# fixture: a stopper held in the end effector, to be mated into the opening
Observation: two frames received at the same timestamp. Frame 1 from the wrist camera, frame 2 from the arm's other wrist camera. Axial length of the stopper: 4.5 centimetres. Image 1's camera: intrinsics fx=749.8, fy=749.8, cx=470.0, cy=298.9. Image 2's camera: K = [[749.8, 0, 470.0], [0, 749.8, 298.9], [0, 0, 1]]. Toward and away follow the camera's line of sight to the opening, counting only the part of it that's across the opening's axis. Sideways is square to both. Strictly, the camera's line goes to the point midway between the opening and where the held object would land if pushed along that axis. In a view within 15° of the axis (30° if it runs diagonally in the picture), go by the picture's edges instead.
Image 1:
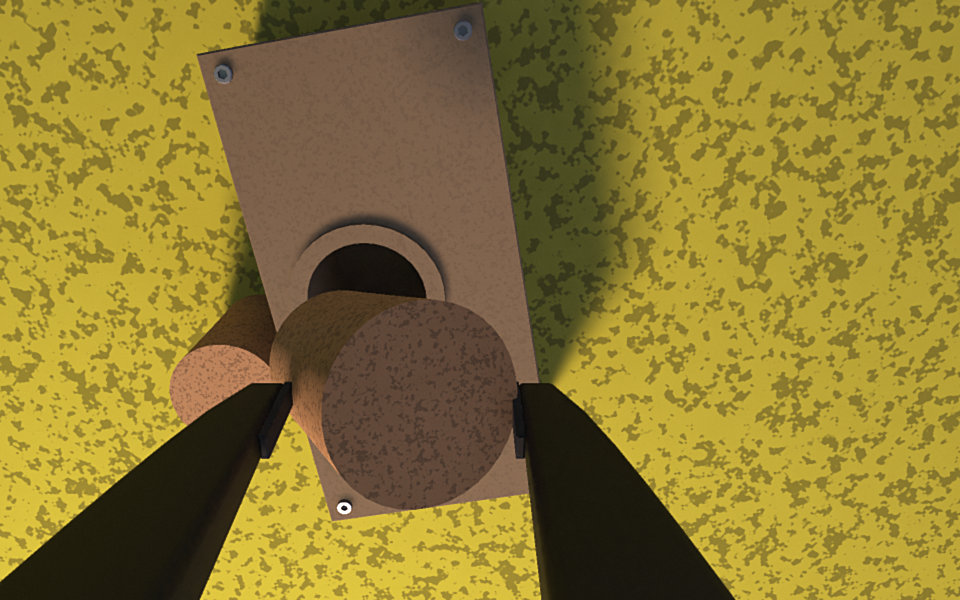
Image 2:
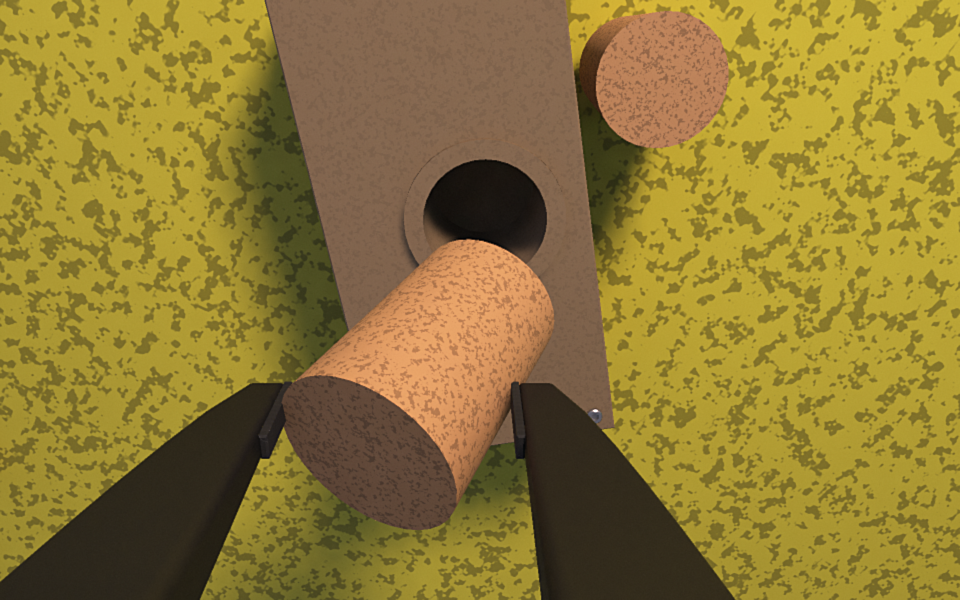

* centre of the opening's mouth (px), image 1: x=367, y=300
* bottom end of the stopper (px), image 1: x=341, y=361
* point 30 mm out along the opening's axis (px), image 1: x=350, y=347
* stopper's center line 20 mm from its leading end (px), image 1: x=373, y=377
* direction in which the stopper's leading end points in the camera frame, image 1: [-0.45, -0.08, 0.89]
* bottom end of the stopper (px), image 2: x=485, y=303
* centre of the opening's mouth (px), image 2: x=485, y=221
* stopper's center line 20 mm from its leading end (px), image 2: x=438, y=363
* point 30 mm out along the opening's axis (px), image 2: x=487, y=258
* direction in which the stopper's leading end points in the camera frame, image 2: [0.45, -0.55, 0.70]
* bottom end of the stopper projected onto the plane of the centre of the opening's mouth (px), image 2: x=482, y=237
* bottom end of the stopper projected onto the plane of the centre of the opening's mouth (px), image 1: x=368, y=284

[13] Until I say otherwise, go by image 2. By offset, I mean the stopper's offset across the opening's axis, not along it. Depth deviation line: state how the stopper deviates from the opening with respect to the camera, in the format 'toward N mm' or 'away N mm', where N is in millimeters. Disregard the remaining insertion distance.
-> away 4.3 mm

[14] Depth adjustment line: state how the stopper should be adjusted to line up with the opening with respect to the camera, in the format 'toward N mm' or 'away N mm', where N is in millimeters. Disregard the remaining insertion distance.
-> toward 4.3 mm

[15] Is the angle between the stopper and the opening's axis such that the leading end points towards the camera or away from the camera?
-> towards

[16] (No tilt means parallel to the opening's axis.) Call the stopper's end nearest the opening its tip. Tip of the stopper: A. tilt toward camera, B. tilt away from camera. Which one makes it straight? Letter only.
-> B

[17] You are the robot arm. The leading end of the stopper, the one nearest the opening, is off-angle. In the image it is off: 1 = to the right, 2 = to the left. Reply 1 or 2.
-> 1

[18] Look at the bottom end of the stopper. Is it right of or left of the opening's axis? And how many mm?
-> 0.9 mm left
